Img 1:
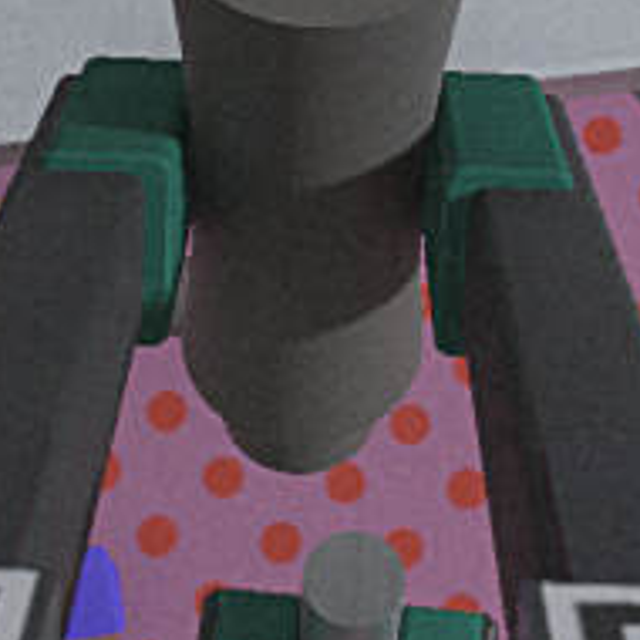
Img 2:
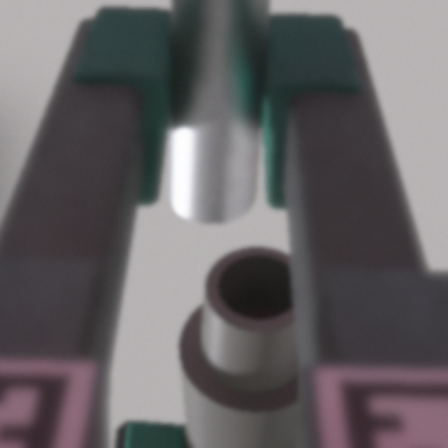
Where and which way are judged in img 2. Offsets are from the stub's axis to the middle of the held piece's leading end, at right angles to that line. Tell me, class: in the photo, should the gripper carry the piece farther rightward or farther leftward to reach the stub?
It should carry it farther leftward.

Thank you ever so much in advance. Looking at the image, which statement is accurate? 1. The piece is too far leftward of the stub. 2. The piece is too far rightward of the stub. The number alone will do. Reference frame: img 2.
2

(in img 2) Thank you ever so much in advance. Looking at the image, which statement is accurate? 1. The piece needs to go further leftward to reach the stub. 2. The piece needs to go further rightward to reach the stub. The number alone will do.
1

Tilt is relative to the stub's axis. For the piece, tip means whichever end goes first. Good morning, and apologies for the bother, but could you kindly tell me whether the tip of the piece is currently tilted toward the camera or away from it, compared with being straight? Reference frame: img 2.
Away

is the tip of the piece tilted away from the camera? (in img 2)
yes

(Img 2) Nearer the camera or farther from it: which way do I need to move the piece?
Nearer the camera.

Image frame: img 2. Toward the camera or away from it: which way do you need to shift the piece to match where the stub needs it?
Toward

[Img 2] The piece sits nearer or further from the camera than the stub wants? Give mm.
Further, 7 mm.
